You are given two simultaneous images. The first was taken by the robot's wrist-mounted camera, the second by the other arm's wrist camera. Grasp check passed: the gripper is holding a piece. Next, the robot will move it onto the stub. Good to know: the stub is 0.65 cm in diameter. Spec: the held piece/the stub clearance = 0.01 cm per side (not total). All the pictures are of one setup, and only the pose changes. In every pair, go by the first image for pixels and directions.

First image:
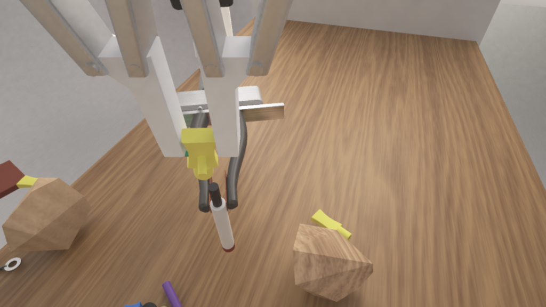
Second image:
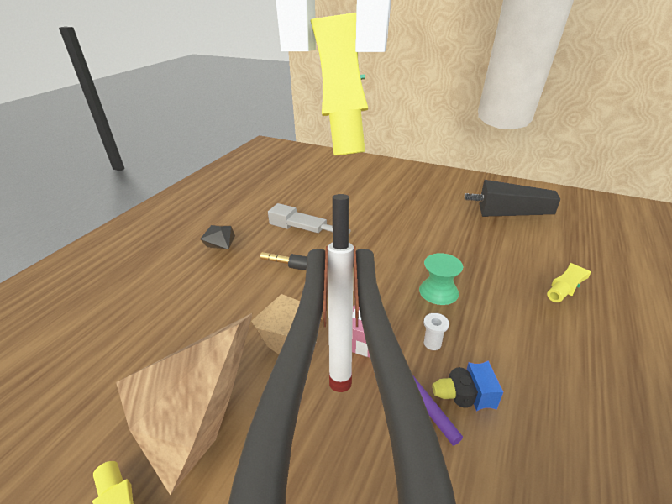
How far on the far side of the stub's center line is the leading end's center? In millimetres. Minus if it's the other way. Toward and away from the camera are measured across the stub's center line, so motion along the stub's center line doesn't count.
1.1
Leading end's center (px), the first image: (203, 171)
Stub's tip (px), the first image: (213, 186)
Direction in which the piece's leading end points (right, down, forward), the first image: [-0.16, 0.42, 0.89]

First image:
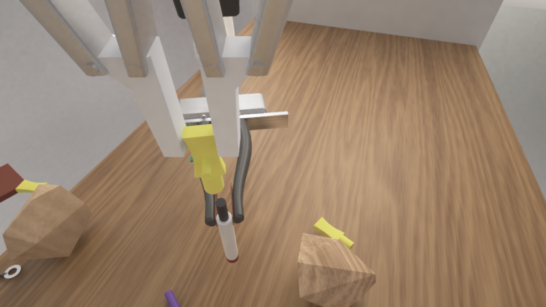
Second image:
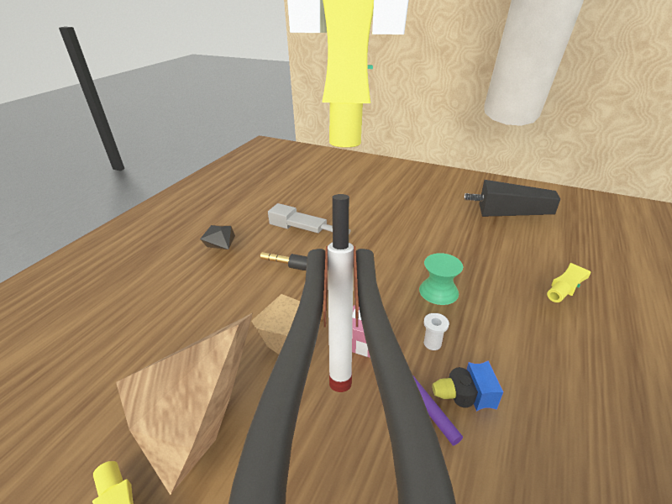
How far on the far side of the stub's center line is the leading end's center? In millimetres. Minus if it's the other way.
-0.2
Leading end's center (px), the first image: (214, 186)
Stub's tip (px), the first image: (220, 202)
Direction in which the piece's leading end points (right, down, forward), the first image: [0.00, 0.65, 0.76]

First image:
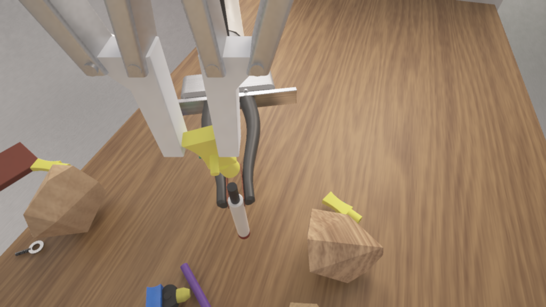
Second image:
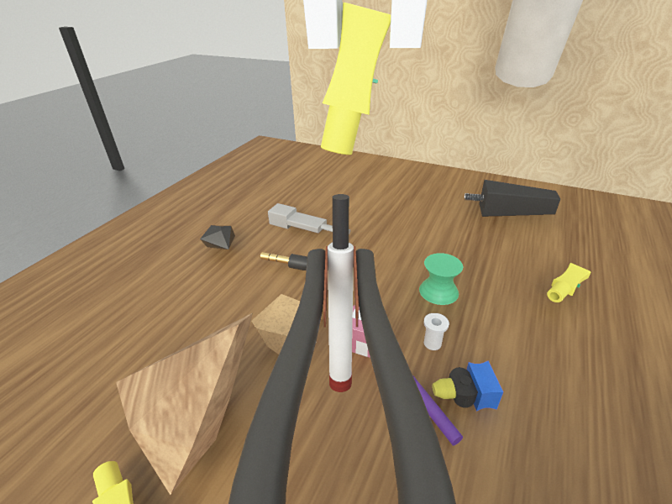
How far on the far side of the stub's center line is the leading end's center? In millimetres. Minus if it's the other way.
2.4
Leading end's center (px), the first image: (230, 168)
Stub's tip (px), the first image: (231, 186)
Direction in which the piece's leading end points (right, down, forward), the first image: [0.21, 0.38, 0.90]

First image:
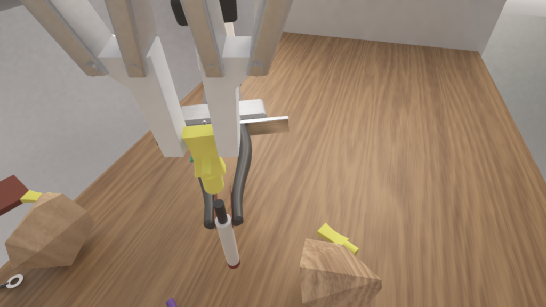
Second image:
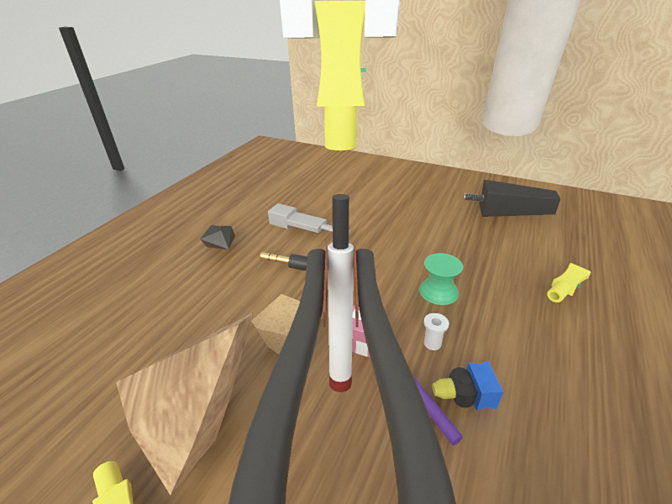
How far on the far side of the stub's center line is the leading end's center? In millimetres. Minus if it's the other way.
0.0
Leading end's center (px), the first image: (214, 186)
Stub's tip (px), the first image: (218, 203)
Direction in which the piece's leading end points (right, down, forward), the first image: [0.00, 0.65, 0.76]
